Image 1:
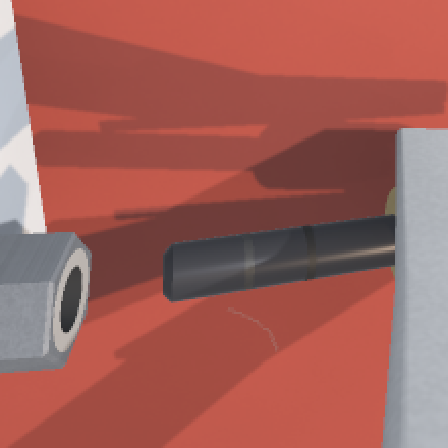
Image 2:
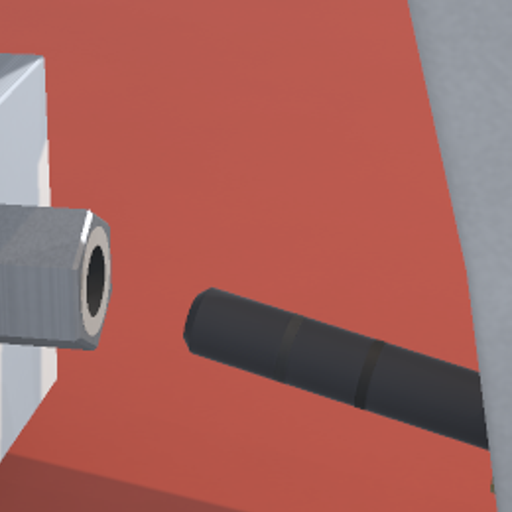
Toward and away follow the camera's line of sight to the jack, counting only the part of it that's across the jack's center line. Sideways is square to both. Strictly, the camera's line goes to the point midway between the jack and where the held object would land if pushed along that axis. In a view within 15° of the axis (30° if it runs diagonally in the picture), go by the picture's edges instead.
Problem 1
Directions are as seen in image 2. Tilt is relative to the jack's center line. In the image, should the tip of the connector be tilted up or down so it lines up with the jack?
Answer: down
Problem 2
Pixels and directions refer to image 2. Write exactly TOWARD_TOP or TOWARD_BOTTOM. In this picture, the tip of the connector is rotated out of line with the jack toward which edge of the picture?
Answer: TOWARD_TOP
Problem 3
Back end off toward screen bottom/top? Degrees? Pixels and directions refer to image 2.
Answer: Toward screen bottom, 13°
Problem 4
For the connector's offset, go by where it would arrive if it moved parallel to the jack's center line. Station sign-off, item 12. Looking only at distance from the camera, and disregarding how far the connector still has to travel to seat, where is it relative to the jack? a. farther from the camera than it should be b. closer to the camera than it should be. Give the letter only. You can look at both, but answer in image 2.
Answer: a
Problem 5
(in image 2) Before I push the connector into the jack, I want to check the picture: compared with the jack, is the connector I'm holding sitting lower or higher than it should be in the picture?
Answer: lower
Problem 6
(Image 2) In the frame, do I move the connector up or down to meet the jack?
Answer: up
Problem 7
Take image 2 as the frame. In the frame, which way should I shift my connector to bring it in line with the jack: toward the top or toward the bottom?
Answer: top
